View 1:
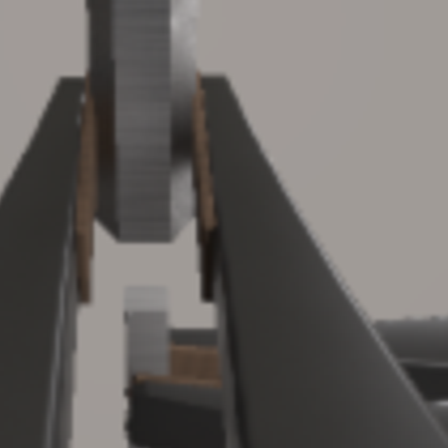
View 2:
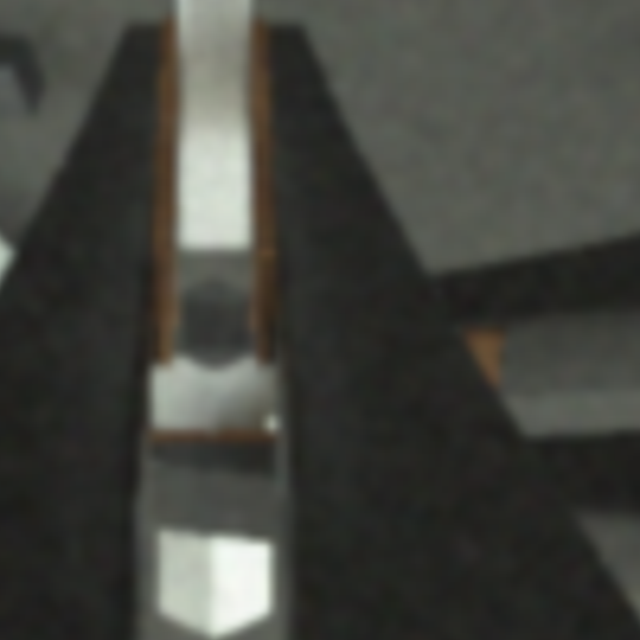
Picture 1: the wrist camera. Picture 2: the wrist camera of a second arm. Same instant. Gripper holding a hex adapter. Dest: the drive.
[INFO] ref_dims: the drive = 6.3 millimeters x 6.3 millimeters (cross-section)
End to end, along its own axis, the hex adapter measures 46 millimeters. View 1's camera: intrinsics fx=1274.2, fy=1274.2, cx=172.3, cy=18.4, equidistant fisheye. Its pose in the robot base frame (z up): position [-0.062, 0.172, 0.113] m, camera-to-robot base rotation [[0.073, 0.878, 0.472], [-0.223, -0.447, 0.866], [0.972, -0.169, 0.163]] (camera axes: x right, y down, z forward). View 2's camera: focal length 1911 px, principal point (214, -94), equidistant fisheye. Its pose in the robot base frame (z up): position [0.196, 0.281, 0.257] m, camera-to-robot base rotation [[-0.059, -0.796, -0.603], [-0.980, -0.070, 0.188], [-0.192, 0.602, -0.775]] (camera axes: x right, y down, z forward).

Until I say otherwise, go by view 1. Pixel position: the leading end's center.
(144, 219)
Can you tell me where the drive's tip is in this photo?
(146, 299)
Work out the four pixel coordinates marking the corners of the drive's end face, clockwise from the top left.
(124, 286), (167, 285), (168, 311), (124, 312)
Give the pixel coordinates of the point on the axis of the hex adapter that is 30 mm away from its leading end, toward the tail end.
(142, 26)
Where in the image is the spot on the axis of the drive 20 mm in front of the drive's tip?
(144, 184)
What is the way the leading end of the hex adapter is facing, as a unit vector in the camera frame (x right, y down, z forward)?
[0.00, 0.91, 0.42]
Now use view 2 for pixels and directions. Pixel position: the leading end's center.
(214, 324)
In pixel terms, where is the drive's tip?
(214, 223)
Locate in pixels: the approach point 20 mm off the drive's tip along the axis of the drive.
(214, 363)
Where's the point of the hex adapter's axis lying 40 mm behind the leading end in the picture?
(214, 561)
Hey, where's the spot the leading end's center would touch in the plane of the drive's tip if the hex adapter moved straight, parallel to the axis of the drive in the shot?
(214, 223)
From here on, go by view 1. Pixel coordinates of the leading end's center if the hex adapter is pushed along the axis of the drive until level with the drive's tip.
(146, 299)
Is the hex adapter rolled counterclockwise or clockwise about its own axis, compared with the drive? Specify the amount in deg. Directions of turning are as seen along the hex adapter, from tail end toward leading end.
0.0°
